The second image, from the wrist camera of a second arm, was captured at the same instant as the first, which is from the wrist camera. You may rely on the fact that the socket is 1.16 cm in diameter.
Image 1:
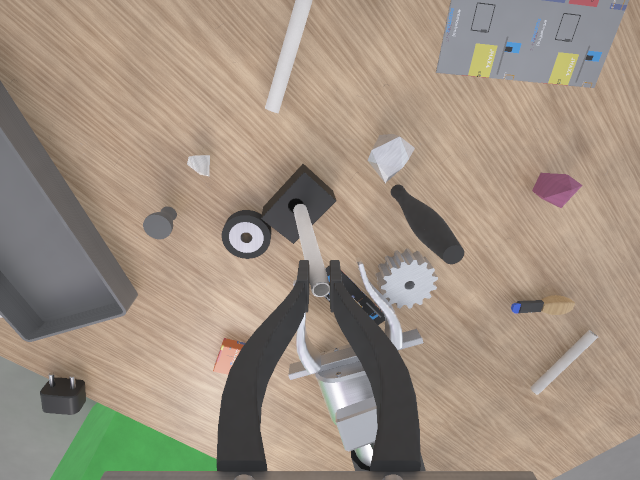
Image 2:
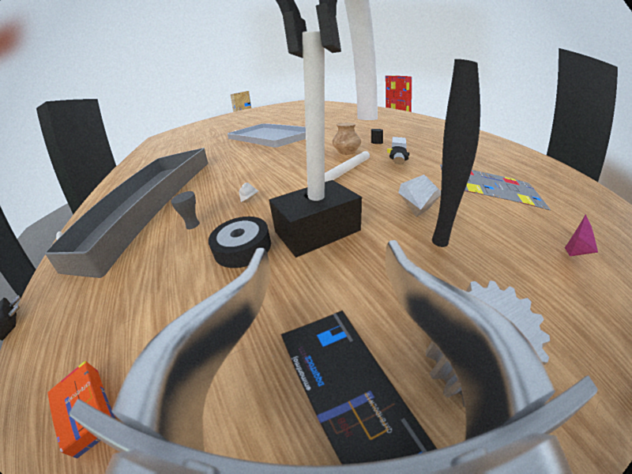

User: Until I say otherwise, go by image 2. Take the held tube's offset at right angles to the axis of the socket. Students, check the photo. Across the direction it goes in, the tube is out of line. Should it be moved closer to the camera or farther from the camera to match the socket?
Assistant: Farther

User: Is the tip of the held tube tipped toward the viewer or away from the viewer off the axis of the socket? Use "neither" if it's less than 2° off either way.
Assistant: away

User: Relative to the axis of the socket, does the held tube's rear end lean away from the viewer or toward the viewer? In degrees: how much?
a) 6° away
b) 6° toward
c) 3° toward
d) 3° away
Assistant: b

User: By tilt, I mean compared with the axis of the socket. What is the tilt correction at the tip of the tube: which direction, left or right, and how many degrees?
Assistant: Right, 3°

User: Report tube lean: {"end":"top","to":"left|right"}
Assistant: {"end":"top","to":"right"}

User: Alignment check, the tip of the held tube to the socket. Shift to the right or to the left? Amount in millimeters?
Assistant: 2.0 mm left

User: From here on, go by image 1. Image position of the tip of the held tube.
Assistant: x=300, y=210

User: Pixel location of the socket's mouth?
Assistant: x=296, y=206

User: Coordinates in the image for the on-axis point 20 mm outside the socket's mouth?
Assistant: x=296, y=215

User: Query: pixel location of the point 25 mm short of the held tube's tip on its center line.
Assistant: x=304, y=225

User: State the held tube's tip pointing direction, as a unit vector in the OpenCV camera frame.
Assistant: [-0.16, -0.51, 0.84]

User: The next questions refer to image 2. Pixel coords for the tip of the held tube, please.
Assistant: x=316, y=196

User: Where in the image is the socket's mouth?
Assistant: x=312, y=194

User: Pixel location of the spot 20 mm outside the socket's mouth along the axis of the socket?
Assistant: x=310, y=165

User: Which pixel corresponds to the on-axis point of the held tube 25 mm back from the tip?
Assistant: x=315, y=160

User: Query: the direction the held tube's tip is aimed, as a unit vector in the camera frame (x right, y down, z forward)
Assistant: [0.02, 0.74, 0.67]

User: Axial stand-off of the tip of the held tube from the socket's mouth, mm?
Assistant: 0.8 mm

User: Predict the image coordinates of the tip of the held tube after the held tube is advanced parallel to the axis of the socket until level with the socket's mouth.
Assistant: x=316, y=197

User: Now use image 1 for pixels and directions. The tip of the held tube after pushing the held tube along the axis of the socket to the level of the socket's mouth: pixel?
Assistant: x=300, y=209

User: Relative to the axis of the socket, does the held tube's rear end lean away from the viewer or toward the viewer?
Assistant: away

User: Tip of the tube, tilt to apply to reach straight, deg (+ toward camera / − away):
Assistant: -5°
